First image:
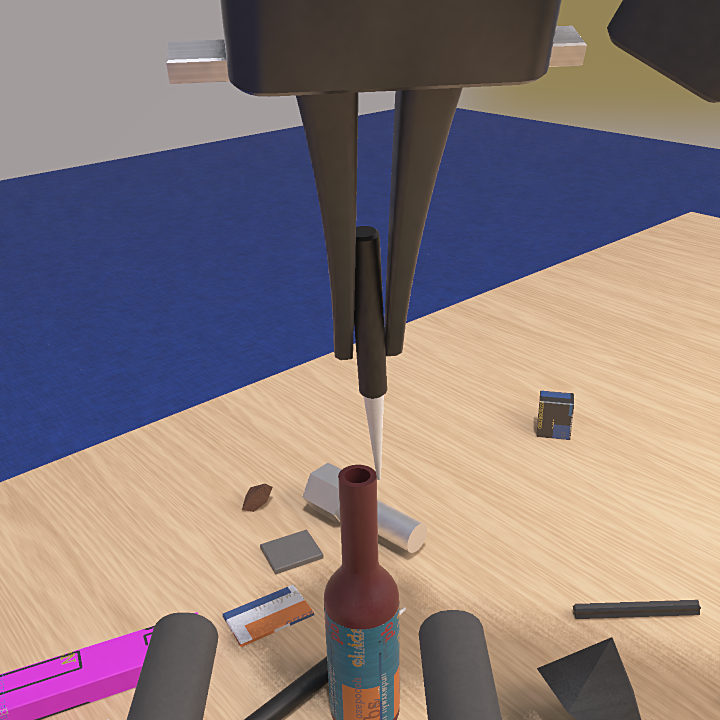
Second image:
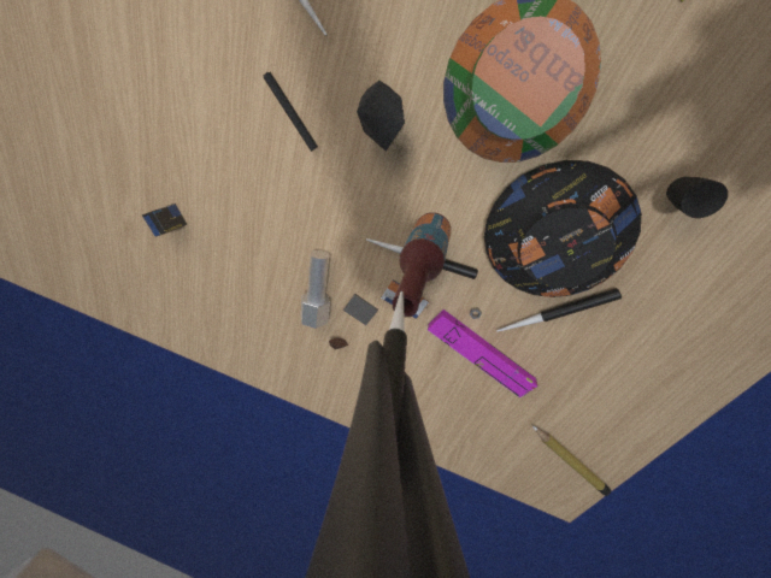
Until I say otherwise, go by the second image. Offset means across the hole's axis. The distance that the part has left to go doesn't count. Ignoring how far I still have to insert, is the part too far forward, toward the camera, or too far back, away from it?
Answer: It's too far forward.
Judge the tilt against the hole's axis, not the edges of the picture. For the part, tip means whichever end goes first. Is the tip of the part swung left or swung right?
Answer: It's swung left.
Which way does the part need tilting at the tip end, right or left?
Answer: Right
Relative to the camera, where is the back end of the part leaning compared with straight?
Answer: Toward the camera
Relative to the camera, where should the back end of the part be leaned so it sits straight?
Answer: Away from the camera
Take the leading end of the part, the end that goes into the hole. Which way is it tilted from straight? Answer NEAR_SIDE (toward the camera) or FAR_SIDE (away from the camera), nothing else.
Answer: FAR_SIDE
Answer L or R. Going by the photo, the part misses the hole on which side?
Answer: L
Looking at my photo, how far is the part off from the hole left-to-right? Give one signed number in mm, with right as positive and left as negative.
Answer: -4 mm
